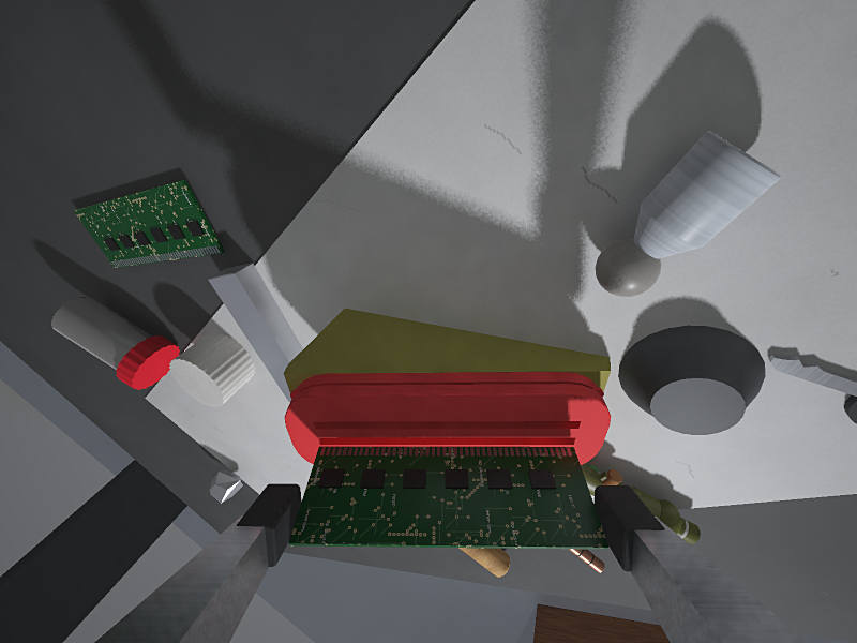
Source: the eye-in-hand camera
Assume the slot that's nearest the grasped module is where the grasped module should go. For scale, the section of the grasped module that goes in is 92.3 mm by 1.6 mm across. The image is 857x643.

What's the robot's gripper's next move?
It's lined up and straight, so guide it straight in.
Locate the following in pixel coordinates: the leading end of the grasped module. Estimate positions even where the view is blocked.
(444, 447)
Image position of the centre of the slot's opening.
(445, 441)
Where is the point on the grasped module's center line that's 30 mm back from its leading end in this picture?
(445, 533)
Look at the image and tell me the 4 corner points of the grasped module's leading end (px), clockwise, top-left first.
(325, 446), (567, 446), (566, 449), (326, 448)
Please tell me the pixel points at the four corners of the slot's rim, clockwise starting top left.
(318, 438), (575, 437), (573, 444), (320, 444)
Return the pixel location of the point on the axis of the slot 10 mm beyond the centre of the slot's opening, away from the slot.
(445, 465)
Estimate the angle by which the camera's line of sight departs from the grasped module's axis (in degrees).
54°
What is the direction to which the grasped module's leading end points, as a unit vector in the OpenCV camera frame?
[0.03, -0.57, 0.82]
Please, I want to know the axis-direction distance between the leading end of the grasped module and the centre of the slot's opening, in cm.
0.28 cm
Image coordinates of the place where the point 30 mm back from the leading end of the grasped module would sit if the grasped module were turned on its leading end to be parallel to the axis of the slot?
(445, 533)
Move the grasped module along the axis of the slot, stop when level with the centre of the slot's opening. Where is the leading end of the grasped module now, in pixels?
(444, 441)
